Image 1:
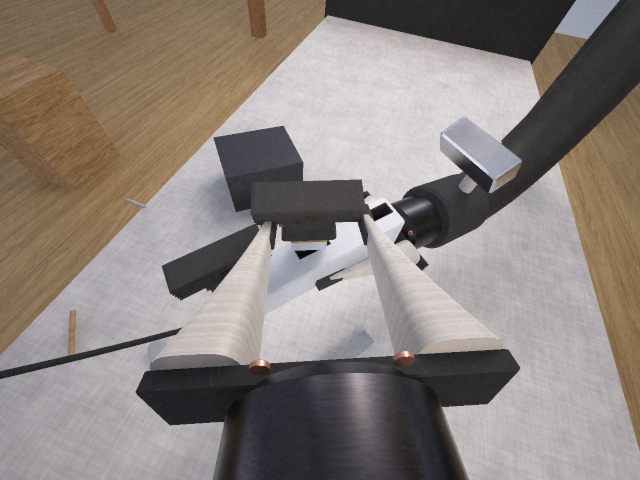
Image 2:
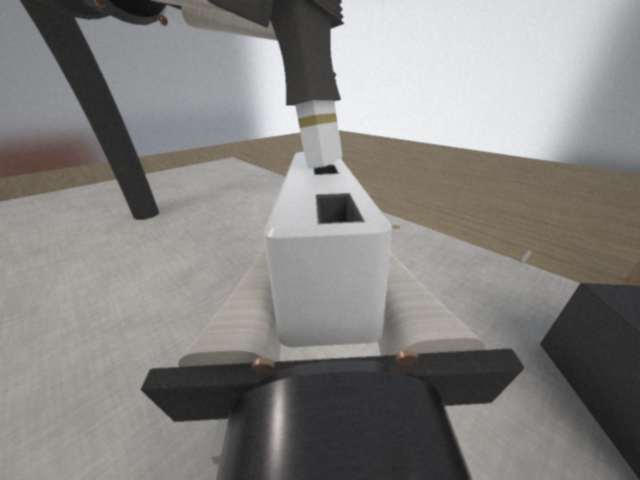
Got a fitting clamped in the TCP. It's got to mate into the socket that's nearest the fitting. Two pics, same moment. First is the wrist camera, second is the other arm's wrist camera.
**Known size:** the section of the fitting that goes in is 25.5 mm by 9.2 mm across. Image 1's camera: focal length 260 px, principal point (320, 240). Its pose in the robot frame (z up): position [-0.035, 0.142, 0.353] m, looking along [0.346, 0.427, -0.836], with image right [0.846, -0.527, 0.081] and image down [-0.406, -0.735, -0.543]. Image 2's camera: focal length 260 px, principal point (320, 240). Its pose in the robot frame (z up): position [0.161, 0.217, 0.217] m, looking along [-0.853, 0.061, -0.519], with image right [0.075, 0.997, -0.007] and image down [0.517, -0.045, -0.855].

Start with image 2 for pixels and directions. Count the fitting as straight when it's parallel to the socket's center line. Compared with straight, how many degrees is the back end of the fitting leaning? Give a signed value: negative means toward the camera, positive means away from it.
+2°

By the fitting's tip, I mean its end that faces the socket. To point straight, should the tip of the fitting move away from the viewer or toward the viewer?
away

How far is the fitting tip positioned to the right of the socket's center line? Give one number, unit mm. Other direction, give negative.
0

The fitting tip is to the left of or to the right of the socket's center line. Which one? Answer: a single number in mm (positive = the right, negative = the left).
0

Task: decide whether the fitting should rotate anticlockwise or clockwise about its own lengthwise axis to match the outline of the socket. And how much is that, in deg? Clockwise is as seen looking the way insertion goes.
26° anticlockwise

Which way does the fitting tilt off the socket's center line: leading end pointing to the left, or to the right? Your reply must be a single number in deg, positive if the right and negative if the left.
8

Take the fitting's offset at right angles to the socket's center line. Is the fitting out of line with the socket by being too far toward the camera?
No

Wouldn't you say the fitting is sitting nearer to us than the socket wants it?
No
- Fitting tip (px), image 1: (309, 244)
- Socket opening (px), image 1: (312, 245)
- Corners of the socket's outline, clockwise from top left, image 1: (294, 248), (323, 233), (329, 243), (300, 258)
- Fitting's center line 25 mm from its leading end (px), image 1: (308, 232)
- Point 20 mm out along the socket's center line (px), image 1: (311, 233)
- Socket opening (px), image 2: (325, 169)
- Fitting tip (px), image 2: (325, 162)
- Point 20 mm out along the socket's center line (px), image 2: (324, 126)
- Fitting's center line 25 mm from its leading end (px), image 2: (317, 109)
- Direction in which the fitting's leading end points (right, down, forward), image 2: [0.18, 0.91, 0.38]
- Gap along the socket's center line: 3 mm
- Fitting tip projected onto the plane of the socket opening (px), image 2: (326, 168)
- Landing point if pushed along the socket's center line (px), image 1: (309, 246)

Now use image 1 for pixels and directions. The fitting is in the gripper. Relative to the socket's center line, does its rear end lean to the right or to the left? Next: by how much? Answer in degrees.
1° right

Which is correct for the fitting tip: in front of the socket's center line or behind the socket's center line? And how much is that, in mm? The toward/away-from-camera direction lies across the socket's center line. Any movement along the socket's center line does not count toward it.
0 mm

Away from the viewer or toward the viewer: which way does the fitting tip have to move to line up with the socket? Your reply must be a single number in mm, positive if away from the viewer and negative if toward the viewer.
0
